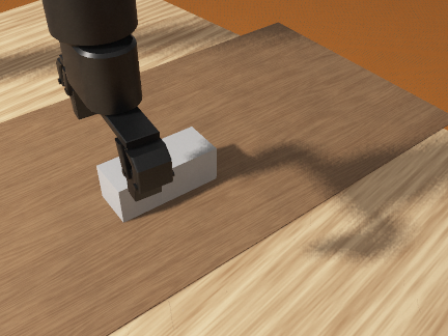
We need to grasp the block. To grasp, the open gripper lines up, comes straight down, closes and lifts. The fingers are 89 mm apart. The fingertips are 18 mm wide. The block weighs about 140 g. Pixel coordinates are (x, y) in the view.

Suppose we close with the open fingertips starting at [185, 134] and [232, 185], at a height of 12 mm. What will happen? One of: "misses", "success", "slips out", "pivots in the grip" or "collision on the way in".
success
